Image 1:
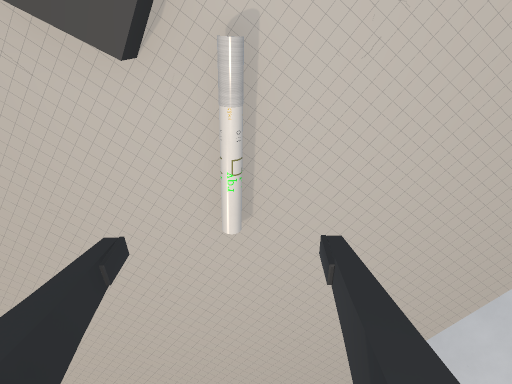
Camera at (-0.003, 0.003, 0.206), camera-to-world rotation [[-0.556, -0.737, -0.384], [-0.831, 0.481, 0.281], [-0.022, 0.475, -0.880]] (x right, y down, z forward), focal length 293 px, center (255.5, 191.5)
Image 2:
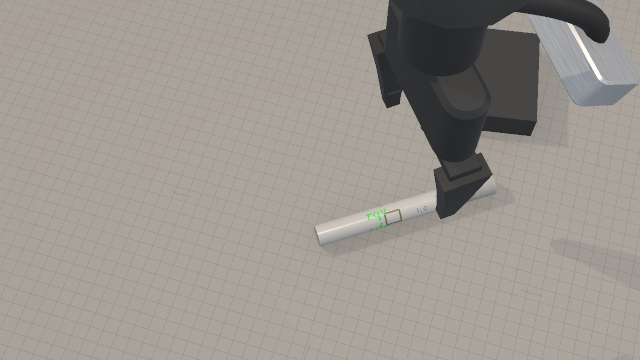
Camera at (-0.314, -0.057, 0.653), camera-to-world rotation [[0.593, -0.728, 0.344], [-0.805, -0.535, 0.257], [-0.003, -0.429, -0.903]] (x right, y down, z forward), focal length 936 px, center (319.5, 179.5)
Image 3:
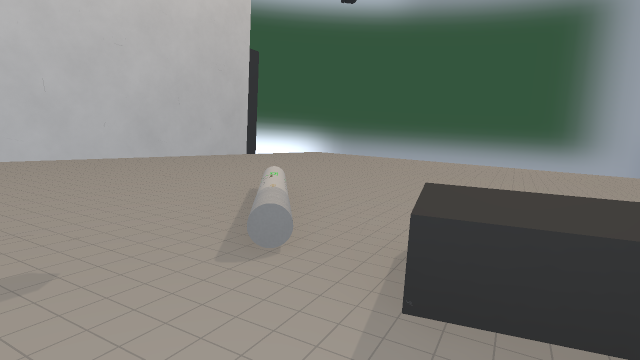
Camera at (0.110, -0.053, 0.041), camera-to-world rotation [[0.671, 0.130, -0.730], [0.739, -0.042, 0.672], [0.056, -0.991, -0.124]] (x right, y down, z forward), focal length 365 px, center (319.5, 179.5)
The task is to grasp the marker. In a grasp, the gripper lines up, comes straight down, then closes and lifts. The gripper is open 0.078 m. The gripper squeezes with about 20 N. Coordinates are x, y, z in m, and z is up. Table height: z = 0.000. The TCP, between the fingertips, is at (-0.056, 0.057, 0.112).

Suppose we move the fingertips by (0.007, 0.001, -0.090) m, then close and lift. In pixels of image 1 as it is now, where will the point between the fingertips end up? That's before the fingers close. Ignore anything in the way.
(231, 151)

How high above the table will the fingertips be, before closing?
0.022 m

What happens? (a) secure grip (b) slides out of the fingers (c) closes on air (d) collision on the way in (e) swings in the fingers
c

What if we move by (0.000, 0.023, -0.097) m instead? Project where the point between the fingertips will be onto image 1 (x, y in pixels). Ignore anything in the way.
(213, 172)

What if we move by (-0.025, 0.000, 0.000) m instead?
(257, 282)

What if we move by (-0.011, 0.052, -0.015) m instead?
(158, 283)

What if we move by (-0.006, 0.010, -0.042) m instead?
(224, 210)

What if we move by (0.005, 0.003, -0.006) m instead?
(210, 230)

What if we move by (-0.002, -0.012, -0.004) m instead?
(249, 229)

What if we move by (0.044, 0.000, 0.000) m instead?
(145, 158)
